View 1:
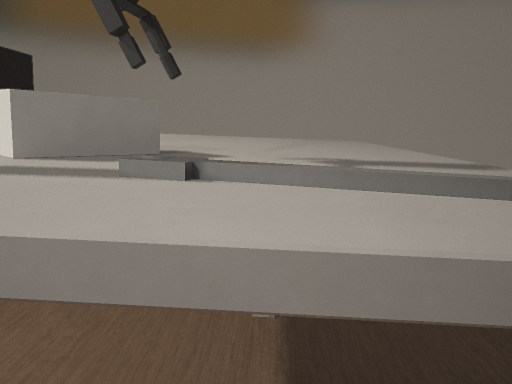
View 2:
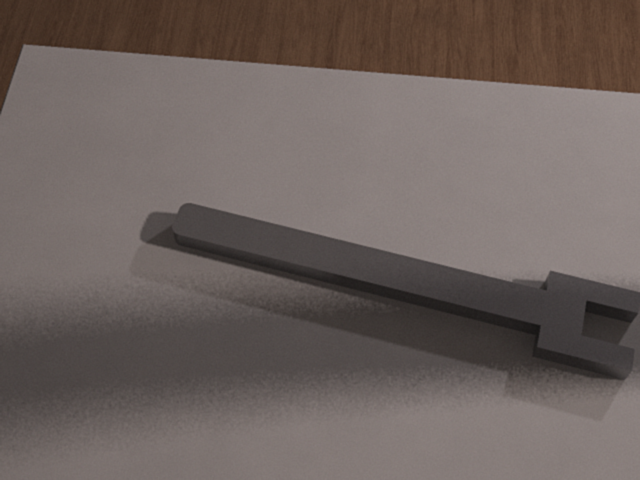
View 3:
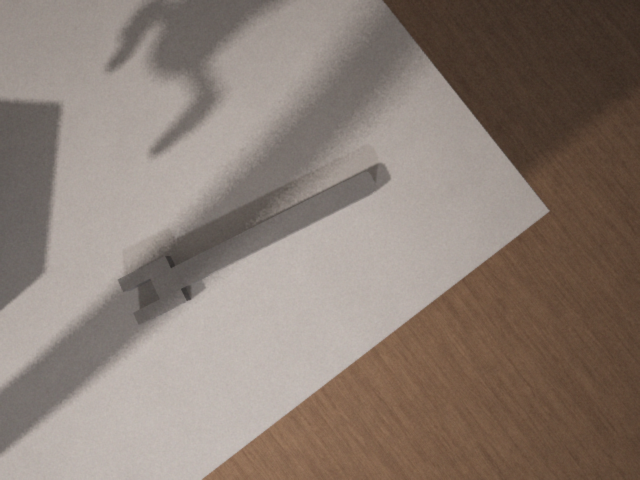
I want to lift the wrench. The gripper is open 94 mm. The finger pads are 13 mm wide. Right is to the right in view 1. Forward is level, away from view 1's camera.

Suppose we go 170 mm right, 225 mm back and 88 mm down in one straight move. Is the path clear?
Yes
